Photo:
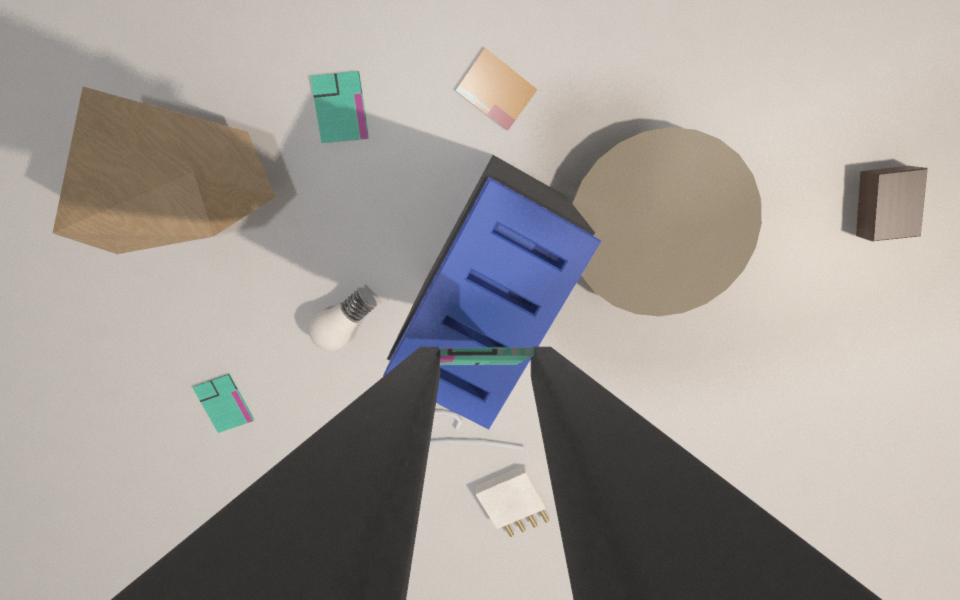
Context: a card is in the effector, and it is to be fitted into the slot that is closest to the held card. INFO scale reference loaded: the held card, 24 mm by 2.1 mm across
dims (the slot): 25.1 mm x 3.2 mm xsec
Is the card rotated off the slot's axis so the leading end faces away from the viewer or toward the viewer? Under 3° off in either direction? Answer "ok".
away
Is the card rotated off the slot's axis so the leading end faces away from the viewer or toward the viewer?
away
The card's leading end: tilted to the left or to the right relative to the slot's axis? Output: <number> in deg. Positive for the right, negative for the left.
-4
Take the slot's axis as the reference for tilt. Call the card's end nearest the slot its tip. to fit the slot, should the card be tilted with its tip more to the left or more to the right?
right
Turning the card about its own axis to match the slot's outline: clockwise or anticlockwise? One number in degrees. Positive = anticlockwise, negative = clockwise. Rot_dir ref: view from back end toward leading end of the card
-29
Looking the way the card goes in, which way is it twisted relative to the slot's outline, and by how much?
Counterclockwise, 29°
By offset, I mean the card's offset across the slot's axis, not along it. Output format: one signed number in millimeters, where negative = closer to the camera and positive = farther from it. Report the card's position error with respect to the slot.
3.8
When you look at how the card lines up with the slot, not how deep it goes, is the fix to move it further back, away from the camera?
No
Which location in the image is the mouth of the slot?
[477, 337]
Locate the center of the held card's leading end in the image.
[477, 361]
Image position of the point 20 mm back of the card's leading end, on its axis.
[483, 355]
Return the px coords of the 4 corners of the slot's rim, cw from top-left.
[446, 315], [513, 350], [508, 358], [441, 323]
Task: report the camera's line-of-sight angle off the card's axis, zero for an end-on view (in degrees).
6
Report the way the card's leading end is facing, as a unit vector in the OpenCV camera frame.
[-0.08, 0.18, 0.98]
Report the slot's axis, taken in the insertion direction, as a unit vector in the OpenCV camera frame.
[0.00, -0.23, 0.97]
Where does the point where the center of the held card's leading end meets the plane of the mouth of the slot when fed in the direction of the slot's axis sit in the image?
[478, 348]
